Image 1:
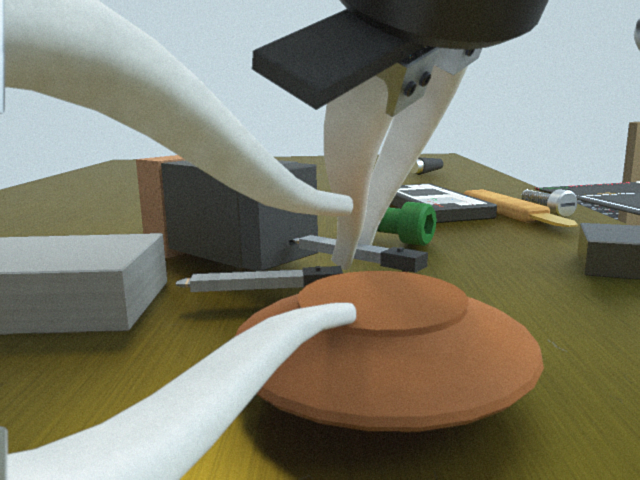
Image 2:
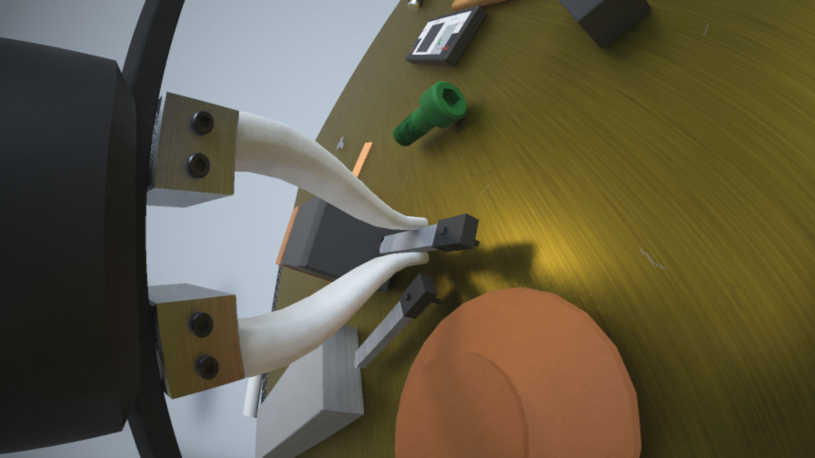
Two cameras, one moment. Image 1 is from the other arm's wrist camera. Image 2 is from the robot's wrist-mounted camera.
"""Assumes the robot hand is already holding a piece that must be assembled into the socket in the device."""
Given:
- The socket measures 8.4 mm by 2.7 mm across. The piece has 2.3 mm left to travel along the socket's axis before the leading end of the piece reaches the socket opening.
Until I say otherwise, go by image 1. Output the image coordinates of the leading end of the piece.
(294, 239)

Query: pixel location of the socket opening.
(294, 241)

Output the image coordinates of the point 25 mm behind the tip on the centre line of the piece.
(336, 247)

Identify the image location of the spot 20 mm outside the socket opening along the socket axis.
(325, 248)

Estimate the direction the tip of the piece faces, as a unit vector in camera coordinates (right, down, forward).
[-0.78, -0.14, 0.61]

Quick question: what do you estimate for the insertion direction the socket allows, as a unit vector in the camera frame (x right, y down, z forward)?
[-0.75, -0.15, 0.65]

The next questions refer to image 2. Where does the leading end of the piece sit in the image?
(380, 247)

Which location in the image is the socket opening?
(382, 244)

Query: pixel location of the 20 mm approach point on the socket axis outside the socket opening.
(401, 243)

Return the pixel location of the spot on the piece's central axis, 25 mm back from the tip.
(405, 242)

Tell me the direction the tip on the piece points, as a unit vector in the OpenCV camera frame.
[-0.51, 0.13, 0.85]

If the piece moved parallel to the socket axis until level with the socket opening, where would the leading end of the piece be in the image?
(378, 247)

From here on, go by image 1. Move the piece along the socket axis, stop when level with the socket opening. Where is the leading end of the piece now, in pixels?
(291, 239)

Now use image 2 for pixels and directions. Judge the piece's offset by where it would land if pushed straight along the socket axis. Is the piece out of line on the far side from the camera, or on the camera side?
On the camera side, 2 mm.

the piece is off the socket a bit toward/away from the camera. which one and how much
toward, 2 mm

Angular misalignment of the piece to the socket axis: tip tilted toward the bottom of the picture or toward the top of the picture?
Down

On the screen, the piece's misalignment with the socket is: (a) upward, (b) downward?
(b) downward

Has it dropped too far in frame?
Yes

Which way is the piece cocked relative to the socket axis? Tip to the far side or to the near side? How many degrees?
1° to the near side
